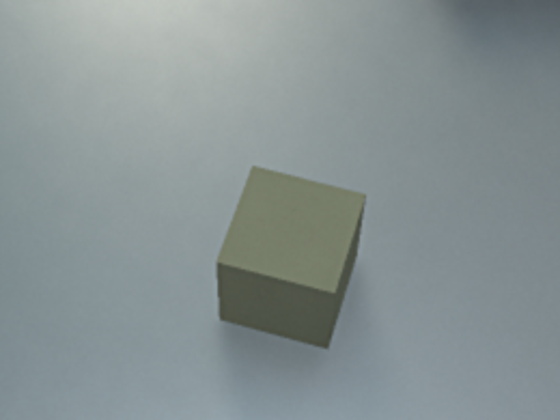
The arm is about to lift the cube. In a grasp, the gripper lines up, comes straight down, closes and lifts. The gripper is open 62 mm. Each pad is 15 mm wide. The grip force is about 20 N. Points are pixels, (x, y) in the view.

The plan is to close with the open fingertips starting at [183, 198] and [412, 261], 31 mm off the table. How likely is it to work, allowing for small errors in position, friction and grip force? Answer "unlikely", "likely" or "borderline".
borderline
